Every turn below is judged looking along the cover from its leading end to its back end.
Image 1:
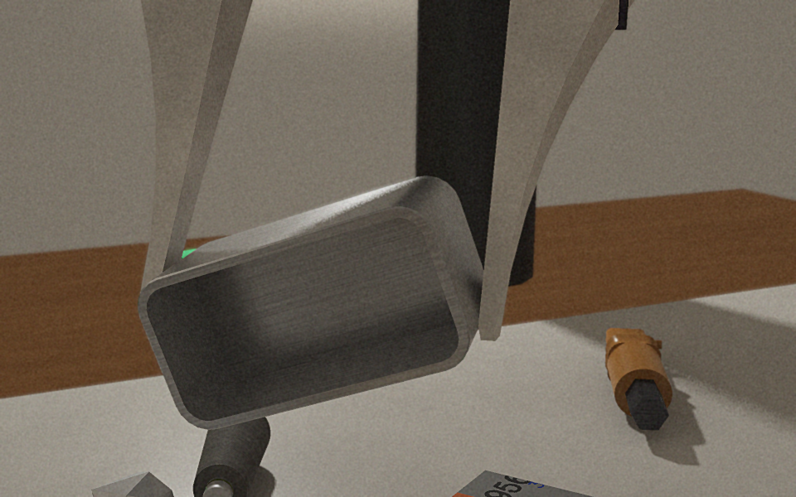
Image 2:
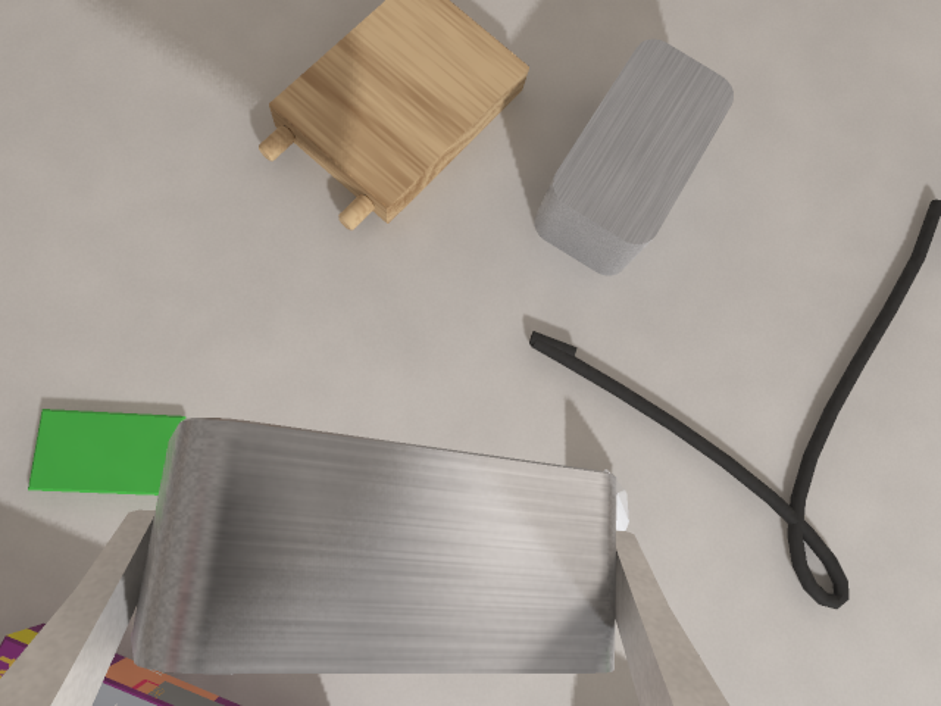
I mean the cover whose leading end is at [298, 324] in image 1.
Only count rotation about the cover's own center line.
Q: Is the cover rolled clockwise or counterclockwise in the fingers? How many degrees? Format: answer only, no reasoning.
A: counterclockwise, 20°
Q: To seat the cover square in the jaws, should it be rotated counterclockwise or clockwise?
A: clockwise
